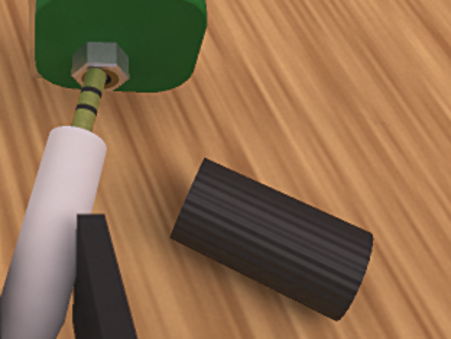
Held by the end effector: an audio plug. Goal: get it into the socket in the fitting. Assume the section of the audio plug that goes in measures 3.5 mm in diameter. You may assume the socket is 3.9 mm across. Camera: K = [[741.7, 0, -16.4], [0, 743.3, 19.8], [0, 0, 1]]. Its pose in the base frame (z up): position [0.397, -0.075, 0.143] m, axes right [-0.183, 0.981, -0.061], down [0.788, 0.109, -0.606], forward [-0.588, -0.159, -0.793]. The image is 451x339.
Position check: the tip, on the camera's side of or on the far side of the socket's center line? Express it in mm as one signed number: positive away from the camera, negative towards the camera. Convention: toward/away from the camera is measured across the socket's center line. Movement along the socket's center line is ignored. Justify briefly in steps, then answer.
Tip at [96, 72], socket at [100, 79]
Gap along the axis ≈ 0.4 mm
Pushed straight in, it lands at [96, 70]
Its miss has a component of 8.8 px towards the camera
Scale that way ≈ 3.23 px/mm
Offset = 8.8 / 3.23 = 2.7 mm
Final answer: -2.7
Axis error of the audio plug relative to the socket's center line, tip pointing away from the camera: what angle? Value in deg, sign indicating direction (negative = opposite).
2
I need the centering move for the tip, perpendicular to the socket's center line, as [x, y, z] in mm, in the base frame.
[-0.1, 0.7, -2.7]
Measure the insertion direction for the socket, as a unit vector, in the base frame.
[-1.00, -0.09, 0.00]
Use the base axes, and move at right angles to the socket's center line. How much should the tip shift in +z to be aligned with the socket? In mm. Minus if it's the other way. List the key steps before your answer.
Move right ≈ 0.6 mm, along [-0.09, 0.99, 0.06]
Move away from the camera ≈ 2.7 mm, along [-0.01, 0.06, -1.00]
z: 0.6 × 0.06 + 2.7 × -1.0 = -2.7 mm
Final answer: -2.7
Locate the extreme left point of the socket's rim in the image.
[88, 78]
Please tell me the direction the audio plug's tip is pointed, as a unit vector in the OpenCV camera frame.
[0.31, -0.75, 0.58]
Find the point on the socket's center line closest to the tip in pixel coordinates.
[100, 81]
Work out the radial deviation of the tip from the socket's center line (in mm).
2.8 mm
